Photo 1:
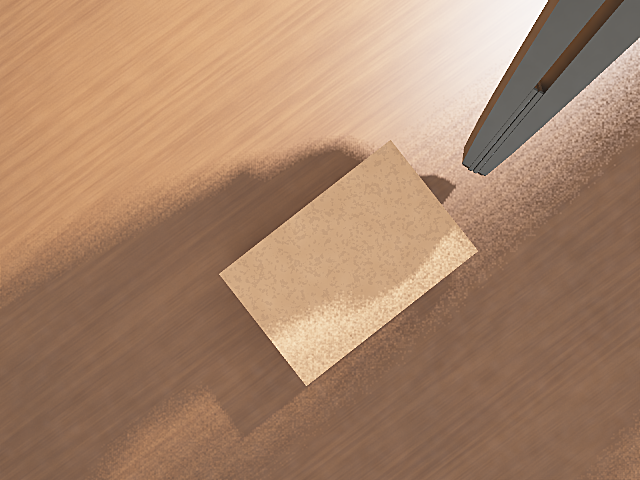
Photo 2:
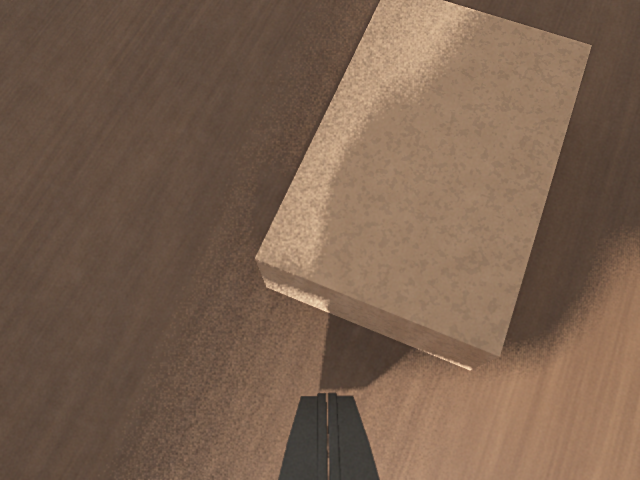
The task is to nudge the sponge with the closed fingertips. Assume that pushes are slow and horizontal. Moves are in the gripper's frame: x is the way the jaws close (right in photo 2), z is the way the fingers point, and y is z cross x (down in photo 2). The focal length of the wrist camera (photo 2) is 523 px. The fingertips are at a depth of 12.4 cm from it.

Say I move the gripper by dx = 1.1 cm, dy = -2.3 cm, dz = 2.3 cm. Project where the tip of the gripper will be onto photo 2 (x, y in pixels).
[367, 282]

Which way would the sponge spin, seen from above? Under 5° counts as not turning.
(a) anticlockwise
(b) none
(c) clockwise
b

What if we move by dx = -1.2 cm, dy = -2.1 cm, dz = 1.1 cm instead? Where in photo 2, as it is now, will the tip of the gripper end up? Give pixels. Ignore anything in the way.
[274, 317]

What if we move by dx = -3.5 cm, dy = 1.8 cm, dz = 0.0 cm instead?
[191, 476]

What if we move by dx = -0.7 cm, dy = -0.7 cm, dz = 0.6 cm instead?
[296, 380]

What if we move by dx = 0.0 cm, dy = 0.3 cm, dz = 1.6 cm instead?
[326, 383]
